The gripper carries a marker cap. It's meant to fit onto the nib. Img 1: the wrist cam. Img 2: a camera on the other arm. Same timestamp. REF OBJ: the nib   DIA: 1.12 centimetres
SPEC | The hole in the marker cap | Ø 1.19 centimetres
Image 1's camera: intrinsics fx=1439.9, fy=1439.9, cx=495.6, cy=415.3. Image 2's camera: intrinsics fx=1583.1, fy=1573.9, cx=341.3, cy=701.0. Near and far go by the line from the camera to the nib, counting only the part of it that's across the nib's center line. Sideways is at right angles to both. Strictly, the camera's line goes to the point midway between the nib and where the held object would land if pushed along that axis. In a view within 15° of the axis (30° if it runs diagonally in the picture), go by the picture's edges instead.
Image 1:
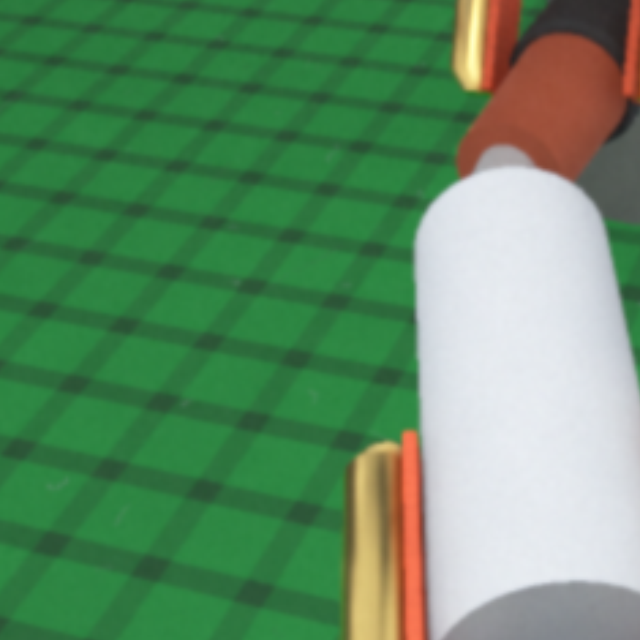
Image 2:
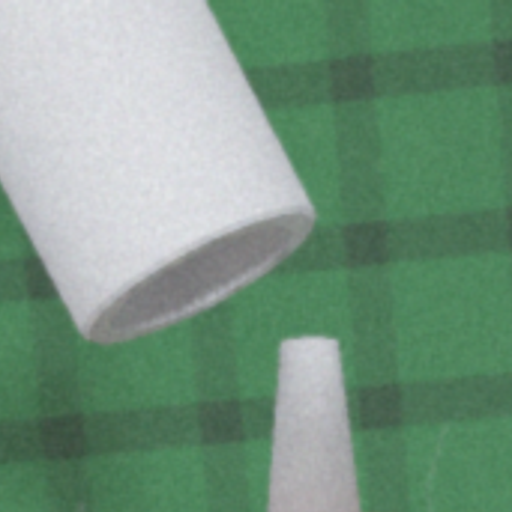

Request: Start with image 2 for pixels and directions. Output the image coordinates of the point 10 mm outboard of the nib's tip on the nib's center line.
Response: (304, 171)
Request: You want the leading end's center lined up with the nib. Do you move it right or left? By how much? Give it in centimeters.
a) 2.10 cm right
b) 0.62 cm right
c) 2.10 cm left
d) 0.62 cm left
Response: b
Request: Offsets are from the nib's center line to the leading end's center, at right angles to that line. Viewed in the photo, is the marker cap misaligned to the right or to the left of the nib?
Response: Left
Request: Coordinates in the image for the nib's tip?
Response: (309, 342)
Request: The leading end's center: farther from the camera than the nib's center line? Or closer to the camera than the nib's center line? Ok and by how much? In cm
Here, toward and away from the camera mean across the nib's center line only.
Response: 0.19 cm closer
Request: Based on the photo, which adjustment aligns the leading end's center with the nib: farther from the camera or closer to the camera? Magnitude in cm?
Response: 0.19 cm farther
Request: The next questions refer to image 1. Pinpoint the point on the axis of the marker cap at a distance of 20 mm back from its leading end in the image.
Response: (531, 413)
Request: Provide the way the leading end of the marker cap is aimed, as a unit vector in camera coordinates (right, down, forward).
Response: [-0.06, -0.65, 0.75]
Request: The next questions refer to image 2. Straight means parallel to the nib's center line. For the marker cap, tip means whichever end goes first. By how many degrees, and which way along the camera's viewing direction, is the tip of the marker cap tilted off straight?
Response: 2° toward the camera
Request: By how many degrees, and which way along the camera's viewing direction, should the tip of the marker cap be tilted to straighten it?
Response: 2° away from the camera
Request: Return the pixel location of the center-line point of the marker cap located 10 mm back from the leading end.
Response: (120, 125)
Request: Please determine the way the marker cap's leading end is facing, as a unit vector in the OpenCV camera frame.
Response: [0.46, 0.88, 0.05]
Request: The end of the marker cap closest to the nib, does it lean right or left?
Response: It leans right.
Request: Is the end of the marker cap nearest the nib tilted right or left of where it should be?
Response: right
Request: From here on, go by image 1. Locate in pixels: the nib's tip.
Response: (461, 238)
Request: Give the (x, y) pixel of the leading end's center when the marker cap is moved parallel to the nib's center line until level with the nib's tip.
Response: (526, 225)
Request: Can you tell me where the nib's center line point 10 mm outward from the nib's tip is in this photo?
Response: (410, 307)
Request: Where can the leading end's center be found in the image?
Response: (510, 248)
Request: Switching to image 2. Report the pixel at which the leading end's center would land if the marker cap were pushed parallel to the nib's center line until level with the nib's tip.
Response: (203, 339)
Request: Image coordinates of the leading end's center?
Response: (201, 280)
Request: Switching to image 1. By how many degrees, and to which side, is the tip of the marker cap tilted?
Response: 22° to the left
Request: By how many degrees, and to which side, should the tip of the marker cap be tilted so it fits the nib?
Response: 22° to the right
